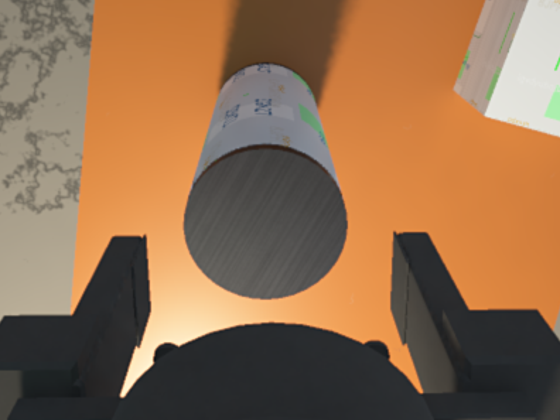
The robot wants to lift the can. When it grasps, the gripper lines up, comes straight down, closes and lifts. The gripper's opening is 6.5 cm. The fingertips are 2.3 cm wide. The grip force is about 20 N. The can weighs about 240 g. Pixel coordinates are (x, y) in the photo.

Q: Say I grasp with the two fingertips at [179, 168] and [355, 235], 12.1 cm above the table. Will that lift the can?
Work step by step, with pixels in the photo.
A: Way in: clear.
The fingers overlap it by 1.3 cm from their tips.
Width at the pads: 5.2 cm
Once gripped, the pads press on it head-on.
Weight: about 240 g
Center of mass: [265, 154], 0.2 cm horizontally from the middle of where it's gripped
The pads can hold that.
Answer: Yes.
